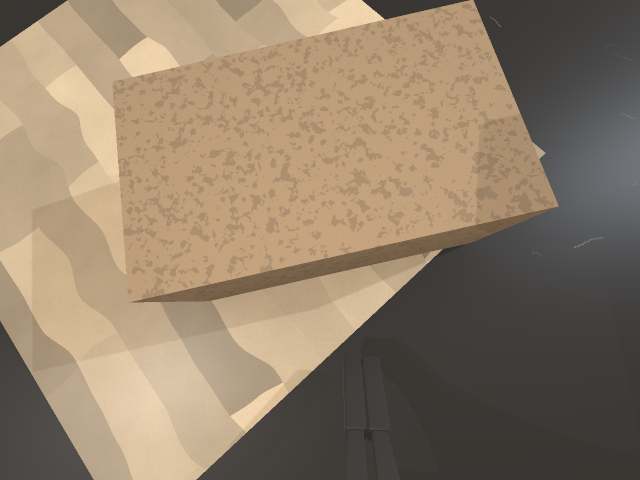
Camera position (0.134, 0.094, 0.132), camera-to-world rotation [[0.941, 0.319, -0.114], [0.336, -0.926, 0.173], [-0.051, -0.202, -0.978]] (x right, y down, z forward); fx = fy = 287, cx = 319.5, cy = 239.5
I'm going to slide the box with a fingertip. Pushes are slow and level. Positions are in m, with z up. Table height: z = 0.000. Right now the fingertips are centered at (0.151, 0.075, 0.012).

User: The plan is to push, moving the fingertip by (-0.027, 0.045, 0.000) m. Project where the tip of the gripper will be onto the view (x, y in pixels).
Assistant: (332, 232)

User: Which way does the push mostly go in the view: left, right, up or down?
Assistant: up

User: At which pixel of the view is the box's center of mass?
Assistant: (319, 174)

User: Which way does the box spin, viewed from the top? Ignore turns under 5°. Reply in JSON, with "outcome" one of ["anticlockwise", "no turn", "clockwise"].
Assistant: {"outcome": "no turn"}
